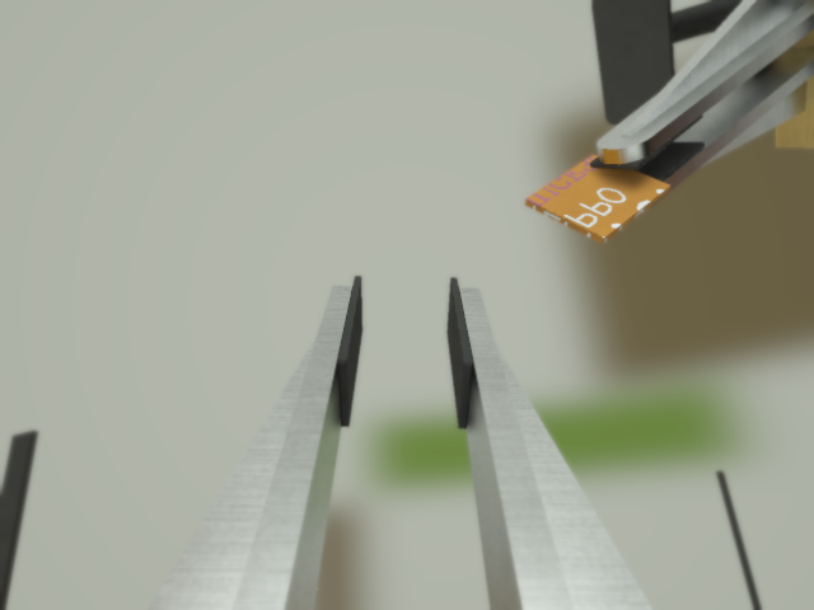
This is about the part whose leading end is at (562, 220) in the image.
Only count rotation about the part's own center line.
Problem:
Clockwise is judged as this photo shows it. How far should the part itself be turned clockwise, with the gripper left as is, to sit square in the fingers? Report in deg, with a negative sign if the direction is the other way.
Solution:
-21
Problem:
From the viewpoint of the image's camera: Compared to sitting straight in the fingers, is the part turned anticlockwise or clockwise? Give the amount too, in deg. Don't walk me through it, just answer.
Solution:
21 degrees clockwise
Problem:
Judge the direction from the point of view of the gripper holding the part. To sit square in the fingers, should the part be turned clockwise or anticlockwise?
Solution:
clockwise
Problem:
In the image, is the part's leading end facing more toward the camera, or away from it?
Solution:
toward
